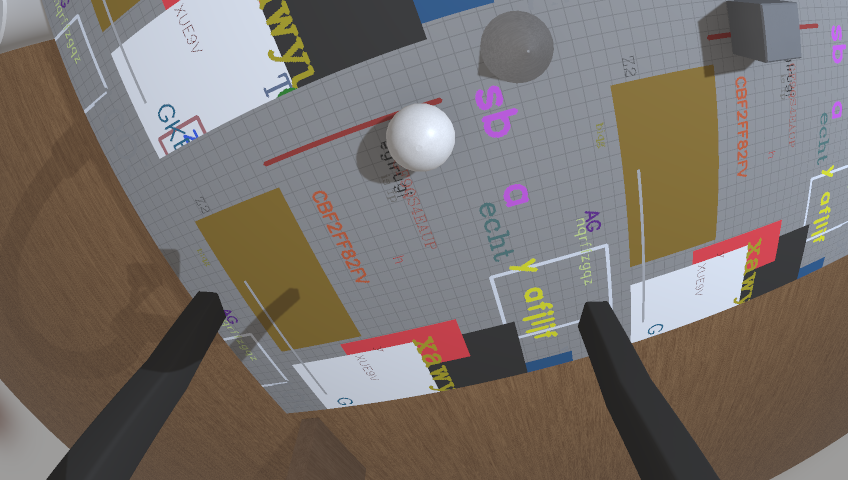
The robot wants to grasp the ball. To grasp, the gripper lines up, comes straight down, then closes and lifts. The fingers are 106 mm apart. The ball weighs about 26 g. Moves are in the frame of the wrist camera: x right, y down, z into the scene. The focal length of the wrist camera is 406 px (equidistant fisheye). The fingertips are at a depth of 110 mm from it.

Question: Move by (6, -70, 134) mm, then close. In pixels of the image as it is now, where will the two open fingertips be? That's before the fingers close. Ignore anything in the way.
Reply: (335, 159) and (506, 161)

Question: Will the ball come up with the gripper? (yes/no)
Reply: no
